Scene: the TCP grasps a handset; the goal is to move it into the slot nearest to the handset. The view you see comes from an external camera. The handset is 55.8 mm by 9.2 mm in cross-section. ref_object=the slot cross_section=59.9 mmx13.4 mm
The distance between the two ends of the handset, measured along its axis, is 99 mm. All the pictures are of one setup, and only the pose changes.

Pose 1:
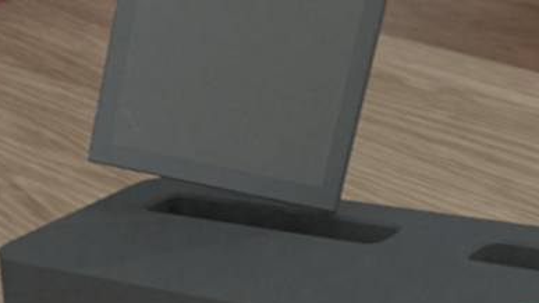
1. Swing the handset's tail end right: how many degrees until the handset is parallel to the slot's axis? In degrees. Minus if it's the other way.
-14.2
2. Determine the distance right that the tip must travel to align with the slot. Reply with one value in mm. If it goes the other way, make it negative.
11.9
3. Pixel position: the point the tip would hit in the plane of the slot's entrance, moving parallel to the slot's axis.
[213, 219]
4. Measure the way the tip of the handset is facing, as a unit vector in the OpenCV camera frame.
[-0.18, 0.94, 0.30]

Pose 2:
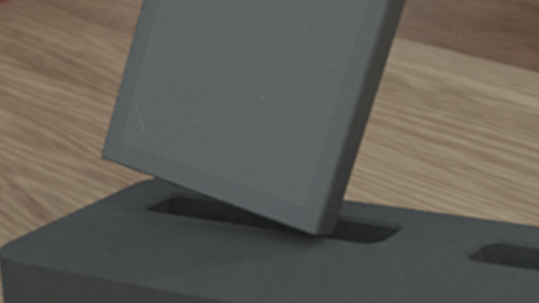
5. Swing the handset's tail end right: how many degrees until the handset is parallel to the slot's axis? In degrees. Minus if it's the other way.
-18.6
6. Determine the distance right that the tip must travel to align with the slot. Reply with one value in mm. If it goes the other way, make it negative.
11.7
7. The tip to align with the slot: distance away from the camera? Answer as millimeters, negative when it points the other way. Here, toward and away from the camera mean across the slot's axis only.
5.0
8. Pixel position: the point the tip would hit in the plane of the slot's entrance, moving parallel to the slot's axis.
[214, 226]
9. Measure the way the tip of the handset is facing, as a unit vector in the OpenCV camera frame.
[-0.25, 0.93, 0.26]

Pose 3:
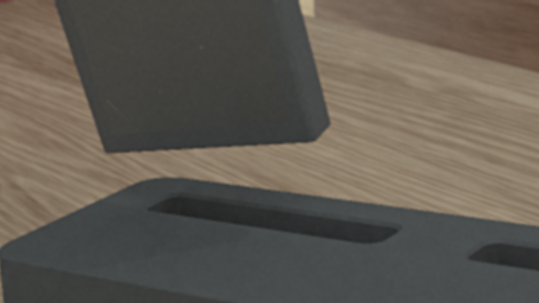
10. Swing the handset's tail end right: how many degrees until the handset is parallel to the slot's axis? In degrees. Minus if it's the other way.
13.0
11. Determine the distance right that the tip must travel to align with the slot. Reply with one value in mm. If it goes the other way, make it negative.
11.2
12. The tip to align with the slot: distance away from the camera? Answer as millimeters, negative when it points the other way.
-8.9
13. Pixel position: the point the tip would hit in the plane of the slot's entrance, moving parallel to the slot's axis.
[216, 206]
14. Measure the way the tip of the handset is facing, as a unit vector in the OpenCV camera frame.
[0.31, 0.84, 0.45]

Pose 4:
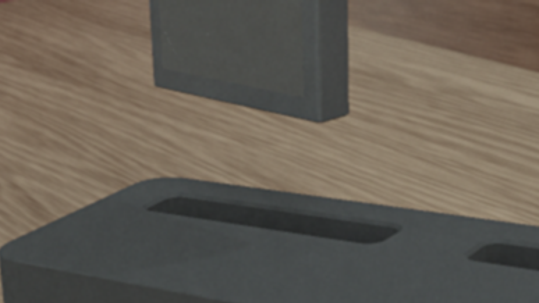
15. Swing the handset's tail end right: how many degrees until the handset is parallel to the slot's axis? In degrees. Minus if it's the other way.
0.0
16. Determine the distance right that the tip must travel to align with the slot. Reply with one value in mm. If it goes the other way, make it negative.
3.7
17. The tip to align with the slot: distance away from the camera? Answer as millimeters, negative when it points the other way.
-8.9
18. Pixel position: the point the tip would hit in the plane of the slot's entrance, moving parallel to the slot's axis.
[250, 205]
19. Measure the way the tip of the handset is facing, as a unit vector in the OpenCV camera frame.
[0.08, 0.92, 0.38]

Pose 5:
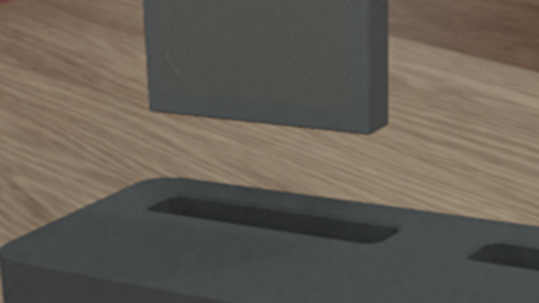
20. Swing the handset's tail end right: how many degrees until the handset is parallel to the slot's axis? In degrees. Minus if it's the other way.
0.0
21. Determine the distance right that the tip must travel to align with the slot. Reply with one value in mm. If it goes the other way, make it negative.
0.0
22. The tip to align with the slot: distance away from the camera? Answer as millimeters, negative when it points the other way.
0.0
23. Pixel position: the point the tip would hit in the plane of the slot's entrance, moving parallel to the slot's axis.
[267, 216]
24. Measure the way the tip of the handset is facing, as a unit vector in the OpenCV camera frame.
[0.08, 0.92, 0.38]

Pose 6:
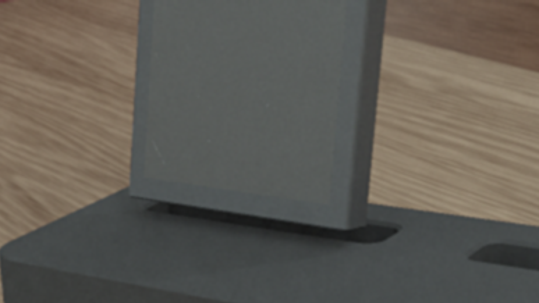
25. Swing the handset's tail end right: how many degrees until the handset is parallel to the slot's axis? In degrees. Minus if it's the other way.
-6.3
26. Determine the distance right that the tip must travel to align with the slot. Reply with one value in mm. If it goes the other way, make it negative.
5.4
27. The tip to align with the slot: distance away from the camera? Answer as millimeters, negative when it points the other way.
7.2
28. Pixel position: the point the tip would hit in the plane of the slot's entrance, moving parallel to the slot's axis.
[243, 228]
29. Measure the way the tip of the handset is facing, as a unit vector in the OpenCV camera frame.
[-0.05, 0.97, 0.25]

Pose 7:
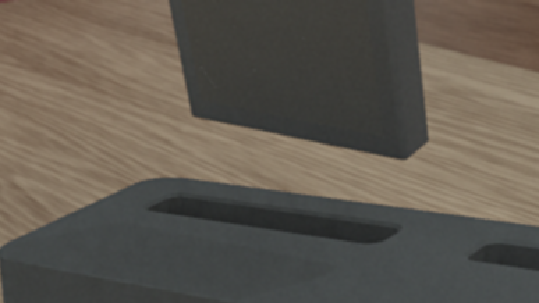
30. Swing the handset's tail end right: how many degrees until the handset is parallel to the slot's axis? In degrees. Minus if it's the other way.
6.9
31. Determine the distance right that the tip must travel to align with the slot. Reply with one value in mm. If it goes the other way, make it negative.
-8.4
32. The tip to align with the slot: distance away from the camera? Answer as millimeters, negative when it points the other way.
10.4
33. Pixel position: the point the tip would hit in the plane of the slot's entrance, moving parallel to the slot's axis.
[306, 230]
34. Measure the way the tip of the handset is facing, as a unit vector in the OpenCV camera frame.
[0.22, 0.80, 0.56]

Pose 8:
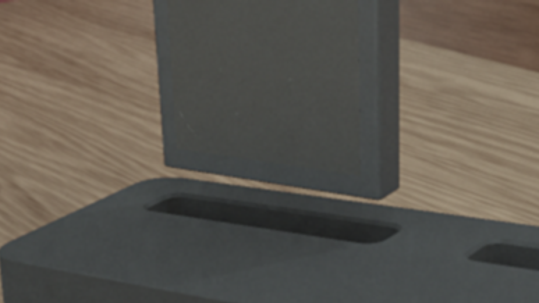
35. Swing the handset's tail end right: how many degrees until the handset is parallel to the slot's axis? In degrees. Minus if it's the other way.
0.4
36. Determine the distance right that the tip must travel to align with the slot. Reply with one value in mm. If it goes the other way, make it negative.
-2.4
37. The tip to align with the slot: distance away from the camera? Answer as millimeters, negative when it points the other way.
1.2
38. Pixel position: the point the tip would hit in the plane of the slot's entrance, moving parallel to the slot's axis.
[278, 217]
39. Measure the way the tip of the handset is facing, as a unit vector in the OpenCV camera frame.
[0.09, 0.90, 0.42]
